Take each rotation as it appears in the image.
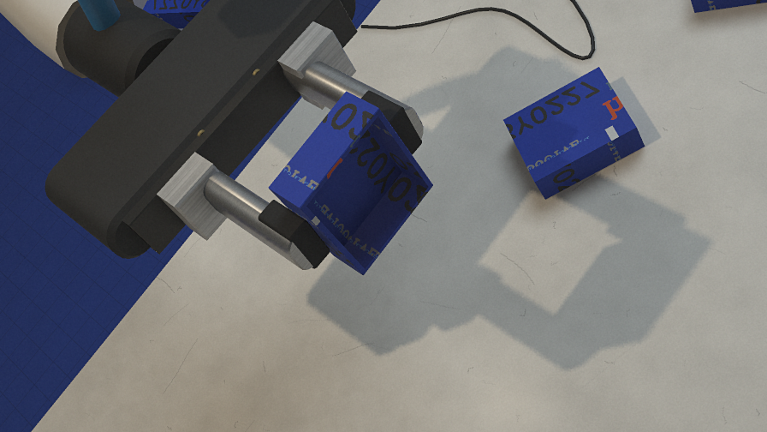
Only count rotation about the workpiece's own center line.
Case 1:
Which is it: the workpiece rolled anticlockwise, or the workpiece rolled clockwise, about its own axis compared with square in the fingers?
Anticlockwise
